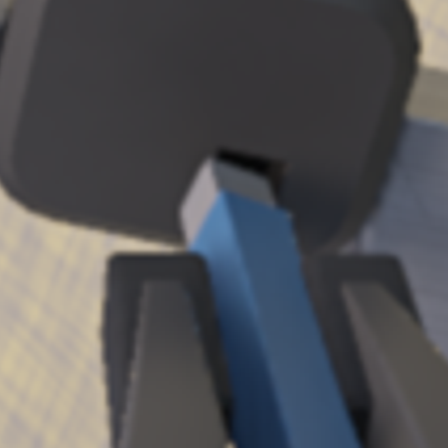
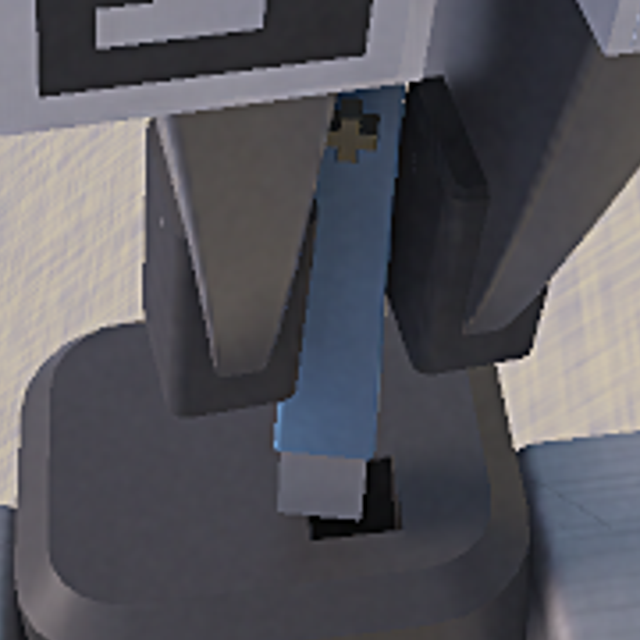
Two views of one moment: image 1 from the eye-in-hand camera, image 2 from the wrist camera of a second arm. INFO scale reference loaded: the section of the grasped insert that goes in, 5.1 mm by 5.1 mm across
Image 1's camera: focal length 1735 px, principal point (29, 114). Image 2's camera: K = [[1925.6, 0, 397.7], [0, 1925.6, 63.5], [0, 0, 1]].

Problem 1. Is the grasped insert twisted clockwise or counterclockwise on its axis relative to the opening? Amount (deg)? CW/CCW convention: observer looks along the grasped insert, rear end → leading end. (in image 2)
clockwise, 11°

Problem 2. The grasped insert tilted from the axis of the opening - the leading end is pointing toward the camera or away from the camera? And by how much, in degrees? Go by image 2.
0°

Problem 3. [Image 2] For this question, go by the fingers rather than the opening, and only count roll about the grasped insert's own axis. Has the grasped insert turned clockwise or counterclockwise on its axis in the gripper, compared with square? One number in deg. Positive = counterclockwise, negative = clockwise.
-20

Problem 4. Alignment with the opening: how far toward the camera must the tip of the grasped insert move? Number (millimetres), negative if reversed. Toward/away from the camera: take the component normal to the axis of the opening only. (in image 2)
-0.3

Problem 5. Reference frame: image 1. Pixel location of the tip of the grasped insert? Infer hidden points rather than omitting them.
(222, 193)

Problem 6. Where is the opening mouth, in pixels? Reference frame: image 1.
(244, 185)

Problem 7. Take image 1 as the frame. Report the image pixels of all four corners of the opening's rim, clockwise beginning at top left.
(219, 148), (288, 163), (269, 222), (202, 208)

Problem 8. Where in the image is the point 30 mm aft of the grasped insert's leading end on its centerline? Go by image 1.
(285, 420)

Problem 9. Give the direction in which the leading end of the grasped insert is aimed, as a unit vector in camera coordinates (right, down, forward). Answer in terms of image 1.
[-0.03, -0.44, 0.90]

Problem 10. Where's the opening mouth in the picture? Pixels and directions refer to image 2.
(352, 497)

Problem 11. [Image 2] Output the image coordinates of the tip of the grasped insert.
(322, 484)

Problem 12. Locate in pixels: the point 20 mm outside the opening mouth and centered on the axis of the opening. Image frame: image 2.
(337, 272)

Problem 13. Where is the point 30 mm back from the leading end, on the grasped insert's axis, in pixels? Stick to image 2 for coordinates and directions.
(353, 113)

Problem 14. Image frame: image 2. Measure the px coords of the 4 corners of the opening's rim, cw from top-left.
(304, 466), (391, 456), (402, 528), (311, 539)

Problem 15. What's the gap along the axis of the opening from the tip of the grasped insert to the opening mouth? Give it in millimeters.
1.8 mm

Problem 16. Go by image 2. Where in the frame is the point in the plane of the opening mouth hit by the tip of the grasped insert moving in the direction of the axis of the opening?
(324, 503)

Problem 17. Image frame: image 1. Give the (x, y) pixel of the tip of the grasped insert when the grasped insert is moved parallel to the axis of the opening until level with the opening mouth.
(222, 183)

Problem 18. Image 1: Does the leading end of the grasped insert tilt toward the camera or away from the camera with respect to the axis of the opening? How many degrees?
toward, 2°

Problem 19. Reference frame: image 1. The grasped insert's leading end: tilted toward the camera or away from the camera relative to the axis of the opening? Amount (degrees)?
toward, 2°
